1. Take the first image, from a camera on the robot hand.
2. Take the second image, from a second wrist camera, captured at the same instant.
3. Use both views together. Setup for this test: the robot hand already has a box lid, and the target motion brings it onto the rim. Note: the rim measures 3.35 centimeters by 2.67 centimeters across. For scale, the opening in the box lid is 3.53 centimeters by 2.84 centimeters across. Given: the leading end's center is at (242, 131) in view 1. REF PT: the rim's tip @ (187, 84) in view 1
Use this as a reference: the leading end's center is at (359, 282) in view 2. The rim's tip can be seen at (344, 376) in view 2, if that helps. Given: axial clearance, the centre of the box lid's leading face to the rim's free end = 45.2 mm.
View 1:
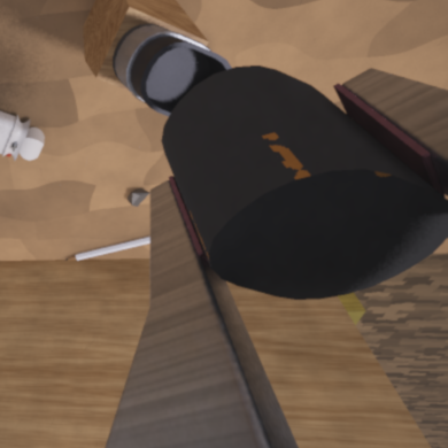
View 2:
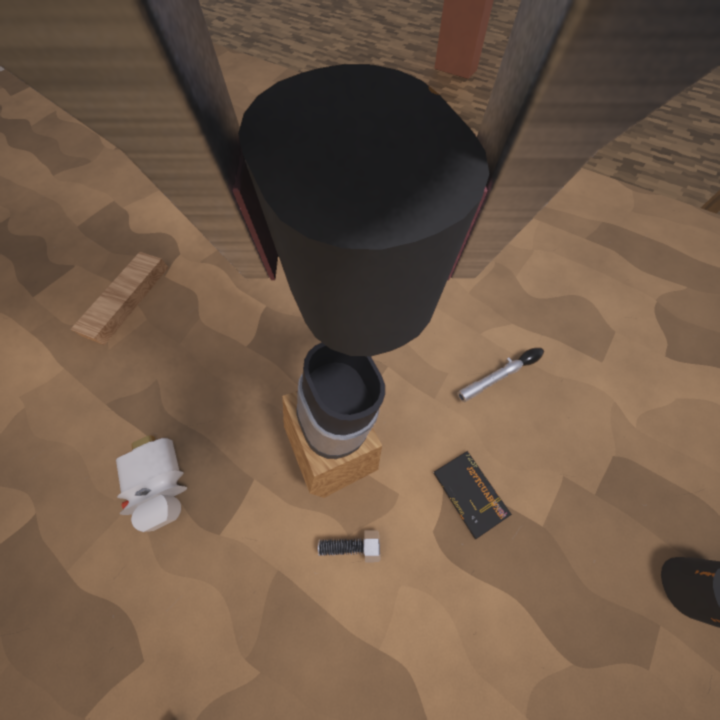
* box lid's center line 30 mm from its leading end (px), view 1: (309, 224)
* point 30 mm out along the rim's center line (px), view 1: (226, 110)
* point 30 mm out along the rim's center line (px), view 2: (359, 326)
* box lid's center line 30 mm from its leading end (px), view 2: (359, 171)
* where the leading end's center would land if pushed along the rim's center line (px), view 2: (337, 371)
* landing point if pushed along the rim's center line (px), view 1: (178, 85)
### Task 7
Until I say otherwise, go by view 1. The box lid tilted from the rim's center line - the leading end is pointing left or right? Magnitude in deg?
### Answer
right, 1 degree
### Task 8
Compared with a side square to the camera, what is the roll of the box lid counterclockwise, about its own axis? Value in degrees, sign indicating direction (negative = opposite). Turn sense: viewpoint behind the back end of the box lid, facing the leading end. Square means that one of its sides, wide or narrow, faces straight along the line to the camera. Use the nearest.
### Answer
25
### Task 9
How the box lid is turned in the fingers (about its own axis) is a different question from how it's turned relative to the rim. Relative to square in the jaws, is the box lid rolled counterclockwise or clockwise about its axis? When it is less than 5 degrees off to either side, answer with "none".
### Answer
counterclockwise
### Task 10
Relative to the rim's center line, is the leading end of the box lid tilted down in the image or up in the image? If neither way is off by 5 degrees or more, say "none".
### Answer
up
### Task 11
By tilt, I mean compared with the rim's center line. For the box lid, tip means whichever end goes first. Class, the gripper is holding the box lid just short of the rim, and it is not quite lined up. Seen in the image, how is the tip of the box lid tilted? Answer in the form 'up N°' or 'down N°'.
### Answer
up 14°
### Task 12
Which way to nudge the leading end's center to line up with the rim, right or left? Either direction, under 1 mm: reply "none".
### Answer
right
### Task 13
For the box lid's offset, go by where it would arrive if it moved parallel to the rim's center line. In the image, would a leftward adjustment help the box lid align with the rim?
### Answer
No
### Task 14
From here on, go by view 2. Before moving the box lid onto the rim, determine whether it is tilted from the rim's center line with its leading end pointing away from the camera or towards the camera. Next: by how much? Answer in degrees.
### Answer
away, 12 degrees
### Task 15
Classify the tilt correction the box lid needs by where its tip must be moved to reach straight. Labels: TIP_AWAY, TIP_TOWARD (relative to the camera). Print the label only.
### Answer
TIP_TOWARD
